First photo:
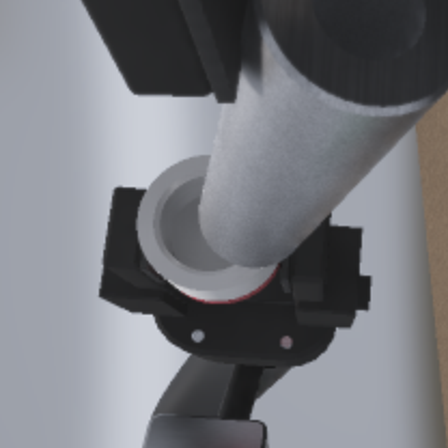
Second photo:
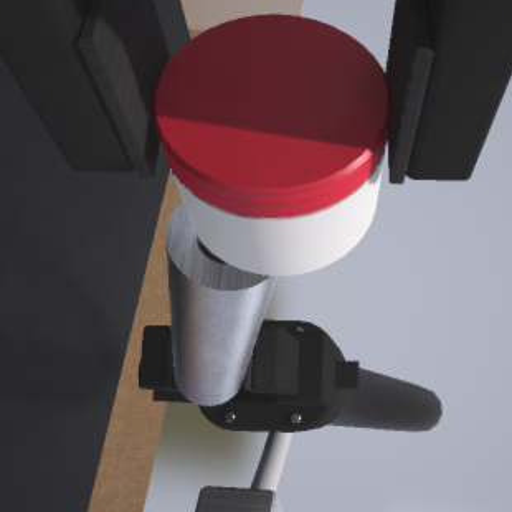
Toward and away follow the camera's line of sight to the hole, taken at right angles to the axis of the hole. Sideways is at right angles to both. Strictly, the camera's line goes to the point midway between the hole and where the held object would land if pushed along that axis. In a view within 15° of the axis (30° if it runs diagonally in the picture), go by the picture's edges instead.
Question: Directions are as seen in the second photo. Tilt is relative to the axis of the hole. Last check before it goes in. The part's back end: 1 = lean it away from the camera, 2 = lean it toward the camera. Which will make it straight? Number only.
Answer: 2
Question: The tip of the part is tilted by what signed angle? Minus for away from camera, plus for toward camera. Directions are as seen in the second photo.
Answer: +3°
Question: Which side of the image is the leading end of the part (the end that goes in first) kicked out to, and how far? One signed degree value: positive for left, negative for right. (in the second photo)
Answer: -12°
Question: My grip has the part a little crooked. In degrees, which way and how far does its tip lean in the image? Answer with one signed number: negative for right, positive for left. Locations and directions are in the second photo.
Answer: -12°
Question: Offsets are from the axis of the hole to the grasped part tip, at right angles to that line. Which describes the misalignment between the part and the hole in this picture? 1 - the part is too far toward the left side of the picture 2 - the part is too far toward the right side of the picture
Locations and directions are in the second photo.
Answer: 1
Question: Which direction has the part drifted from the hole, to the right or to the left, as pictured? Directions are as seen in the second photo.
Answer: It has drifted to the left.
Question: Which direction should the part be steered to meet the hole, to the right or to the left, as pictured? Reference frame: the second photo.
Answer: It should be steered to the right.
